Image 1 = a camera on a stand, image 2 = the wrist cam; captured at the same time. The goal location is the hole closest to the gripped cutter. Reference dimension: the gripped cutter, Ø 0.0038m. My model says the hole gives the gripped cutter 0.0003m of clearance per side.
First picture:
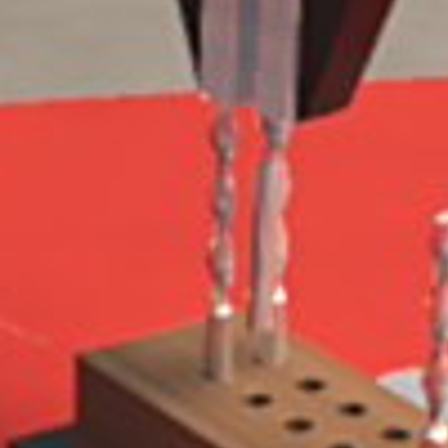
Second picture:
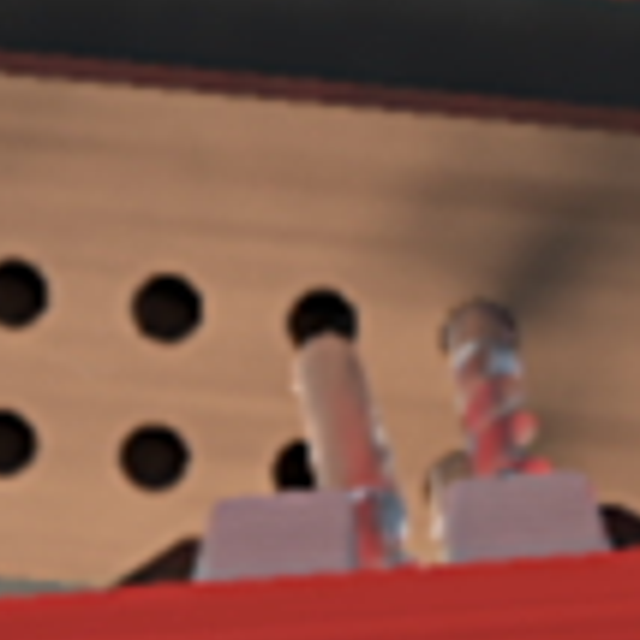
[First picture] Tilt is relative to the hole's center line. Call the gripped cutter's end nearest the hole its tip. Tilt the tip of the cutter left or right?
Right

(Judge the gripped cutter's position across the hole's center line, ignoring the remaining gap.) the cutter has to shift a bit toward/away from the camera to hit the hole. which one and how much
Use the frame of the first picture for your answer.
toward, 1 mm

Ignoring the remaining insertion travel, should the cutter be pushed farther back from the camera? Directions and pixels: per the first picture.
No.

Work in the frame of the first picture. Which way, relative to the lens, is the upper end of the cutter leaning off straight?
Away from the lens

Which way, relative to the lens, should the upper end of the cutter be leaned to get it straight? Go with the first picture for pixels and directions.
Toward the lens

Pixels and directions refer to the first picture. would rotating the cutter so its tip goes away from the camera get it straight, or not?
yes
